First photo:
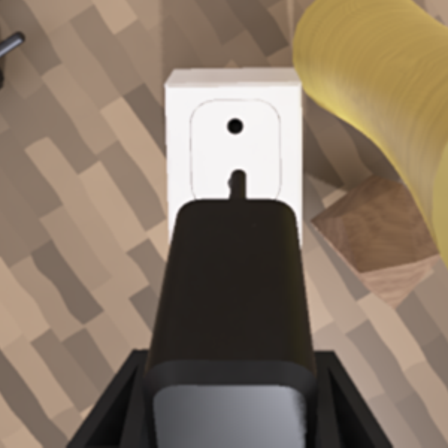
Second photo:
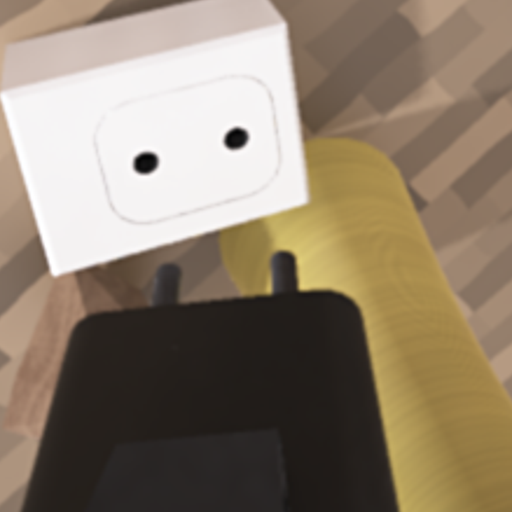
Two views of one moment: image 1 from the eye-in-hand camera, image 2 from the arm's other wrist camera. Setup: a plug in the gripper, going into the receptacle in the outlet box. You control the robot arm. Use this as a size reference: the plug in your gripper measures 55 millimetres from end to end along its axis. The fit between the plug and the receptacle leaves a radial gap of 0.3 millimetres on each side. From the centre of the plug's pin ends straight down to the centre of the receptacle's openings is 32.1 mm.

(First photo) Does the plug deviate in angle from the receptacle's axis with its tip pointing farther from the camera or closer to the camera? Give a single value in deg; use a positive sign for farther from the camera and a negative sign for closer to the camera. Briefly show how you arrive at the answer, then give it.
Tip at (239, 205)
50 mm back along its center line: (232, 433)
If it were straight, that would be at (239, 368)
The difference has a component of 74.2 px farther from the camera
At about 5.99 px/mm, that's 74.2 / 5.99 = 12.4 mm
Its back end leans asin(12.4 / 50) = 14° that way, so its tip points closer to the camera
Answer: -14

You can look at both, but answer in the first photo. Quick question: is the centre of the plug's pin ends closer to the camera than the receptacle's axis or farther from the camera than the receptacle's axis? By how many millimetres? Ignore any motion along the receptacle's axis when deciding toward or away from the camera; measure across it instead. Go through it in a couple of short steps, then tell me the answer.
The first photo: tip at (239, 205), receptacle at (235, 154)
The second photo: tip at (226, 264), receptacle at (191, 150)
Let g be the gap along the axis, d the offset away from the first photo's camera, and s the offset to the right in the first photo
s ≈ 1.2 mm
In the first photo it looks 12.3 mm out along the axis: 0.38 g + 0.93 d - 0.01 s = 12.3
In the second photo it looks 19.1 mm out along the axis: 0.56 g - 0.1 d + 0.82 s = 19.1
Solving: g = 32.4 mm, d = 0.0 mm
Answer: 0.0 mm
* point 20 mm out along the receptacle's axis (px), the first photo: (235, 182)
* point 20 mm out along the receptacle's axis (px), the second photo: (211, 212)
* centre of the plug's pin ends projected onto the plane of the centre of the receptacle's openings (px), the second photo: (191, 156)
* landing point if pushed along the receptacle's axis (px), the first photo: (239, 155)
